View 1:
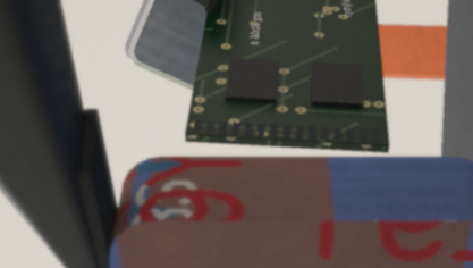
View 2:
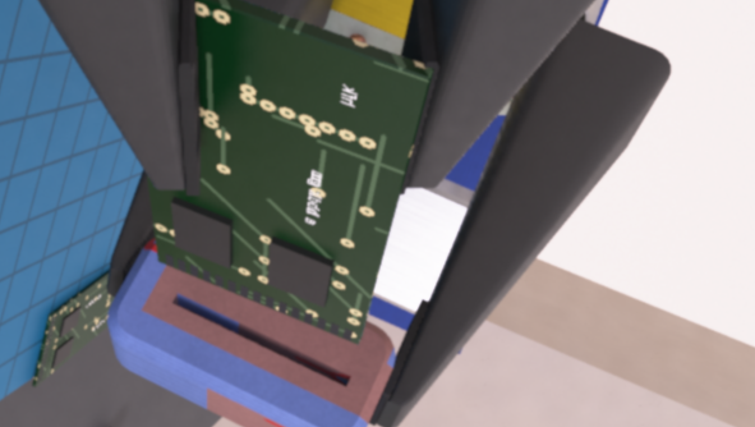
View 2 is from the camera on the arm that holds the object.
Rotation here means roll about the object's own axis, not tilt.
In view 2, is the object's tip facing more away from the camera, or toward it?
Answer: away
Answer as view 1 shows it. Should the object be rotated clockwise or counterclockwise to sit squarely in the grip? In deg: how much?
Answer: clockwise, 25 degrees
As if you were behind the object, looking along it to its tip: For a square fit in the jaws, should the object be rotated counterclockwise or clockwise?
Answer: counterclockwise
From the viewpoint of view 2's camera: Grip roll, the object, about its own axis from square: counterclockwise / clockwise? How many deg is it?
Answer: clockwise, 25 degrees
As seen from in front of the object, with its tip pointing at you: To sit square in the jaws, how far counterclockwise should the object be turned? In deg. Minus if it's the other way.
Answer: -25
